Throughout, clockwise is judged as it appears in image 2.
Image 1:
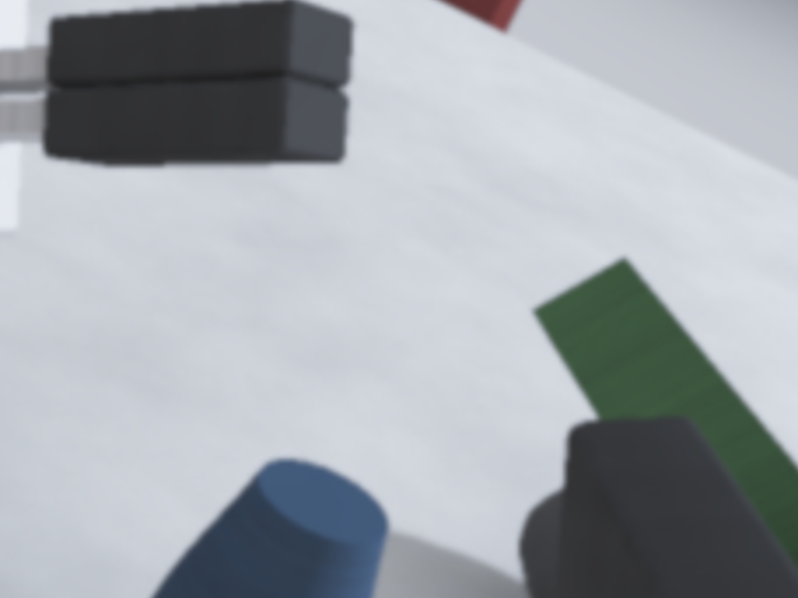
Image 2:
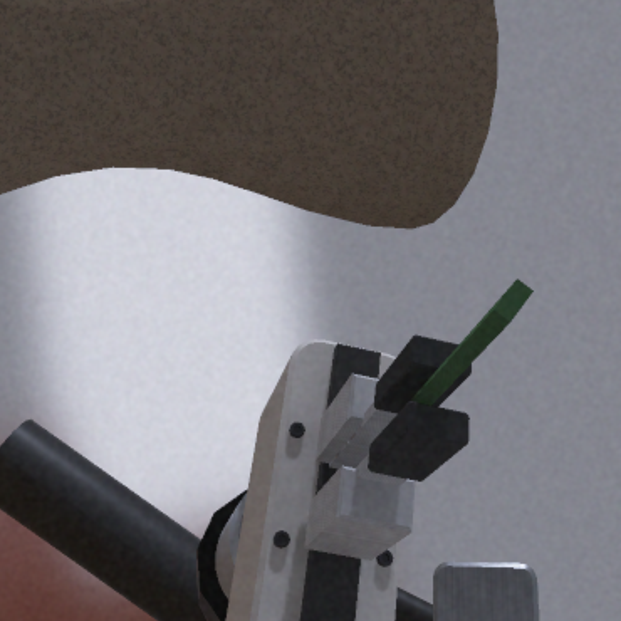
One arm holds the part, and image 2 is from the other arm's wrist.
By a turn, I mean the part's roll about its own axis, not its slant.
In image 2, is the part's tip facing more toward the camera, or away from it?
toward
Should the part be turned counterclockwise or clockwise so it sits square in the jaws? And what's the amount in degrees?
counterclockwise, 30.3°
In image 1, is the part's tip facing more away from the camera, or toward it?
away
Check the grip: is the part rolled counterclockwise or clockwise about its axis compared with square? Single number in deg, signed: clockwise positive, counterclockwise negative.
30.3
